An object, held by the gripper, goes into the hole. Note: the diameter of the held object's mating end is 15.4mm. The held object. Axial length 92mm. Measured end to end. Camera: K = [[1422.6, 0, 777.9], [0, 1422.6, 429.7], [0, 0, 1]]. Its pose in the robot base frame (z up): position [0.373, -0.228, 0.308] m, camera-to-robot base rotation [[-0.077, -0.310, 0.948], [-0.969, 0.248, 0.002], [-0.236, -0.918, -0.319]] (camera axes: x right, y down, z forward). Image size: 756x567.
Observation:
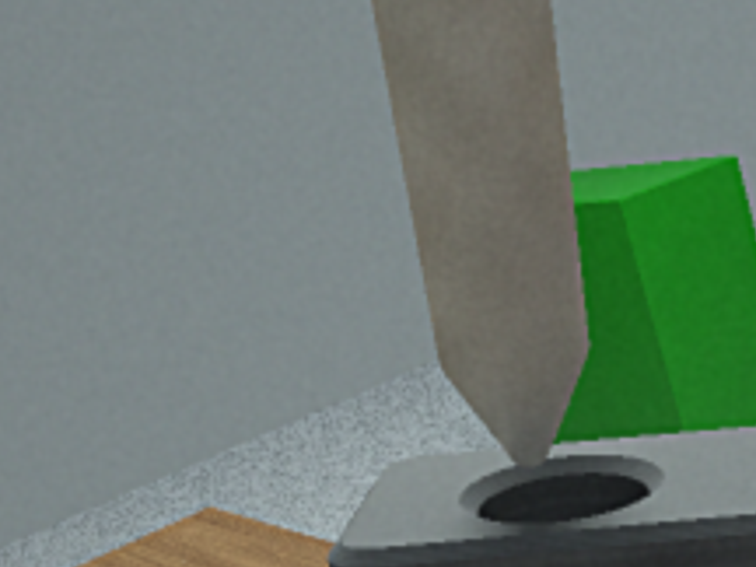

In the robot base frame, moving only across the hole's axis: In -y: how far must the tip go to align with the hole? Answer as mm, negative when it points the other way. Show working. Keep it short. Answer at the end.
Move right ≈ 3.0 mm, along [0.12, -0.98, -0.17]
Move away from the camera ≈ -2.0 mm, along [0.99, 0.12, 0.00]
y: 3.0 × -0.98 + -2.0 × 0.12 = -3.2 mm
Answer: 3.2
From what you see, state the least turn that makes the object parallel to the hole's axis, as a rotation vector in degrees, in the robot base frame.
[-2, 19, 3]
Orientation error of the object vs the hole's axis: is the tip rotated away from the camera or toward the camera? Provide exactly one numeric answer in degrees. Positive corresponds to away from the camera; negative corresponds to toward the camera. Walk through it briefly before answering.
If it were straight, the object would be seen about 73° from end-on
It's seen about 53° from end-on
Its back end leans 73 - 53 = 20° toward the camera, so its tip points away from the camera
Answer: 20
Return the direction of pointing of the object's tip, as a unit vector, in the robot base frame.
[0.32, 0.19, -0.93]
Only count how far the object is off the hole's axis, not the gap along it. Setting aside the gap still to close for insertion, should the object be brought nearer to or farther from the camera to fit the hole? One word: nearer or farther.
nearer
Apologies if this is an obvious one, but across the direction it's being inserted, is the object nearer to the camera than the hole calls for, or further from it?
further
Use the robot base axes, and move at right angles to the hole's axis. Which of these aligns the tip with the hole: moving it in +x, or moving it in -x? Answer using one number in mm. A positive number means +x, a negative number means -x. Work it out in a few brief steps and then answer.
Move right ≈ 3.0 mm, along [0.12, -0.98, -0.17]
Move away from the camera ≈ -2.0 mm, along [0.99, 0.12, 0.00]
x: 3.0 × 0.12 + -2.0 × 0.99 = -1.6 mm
Answer: -1.6
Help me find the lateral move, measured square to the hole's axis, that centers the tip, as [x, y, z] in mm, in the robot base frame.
[-1.6, -3.2, -0.5]
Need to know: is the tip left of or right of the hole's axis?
left
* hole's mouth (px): x=562, y=486
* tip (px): x=530, y=456
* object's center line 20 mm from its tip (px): x=506, y=298
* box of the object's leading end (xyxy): [512, 446, 547, 467]
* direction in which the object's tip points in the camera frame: [0.01, 0.80, 0.60]
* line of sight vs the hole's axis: 72 deg
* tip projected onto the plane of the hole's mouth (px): x=533, y=484
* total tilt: 20 deg
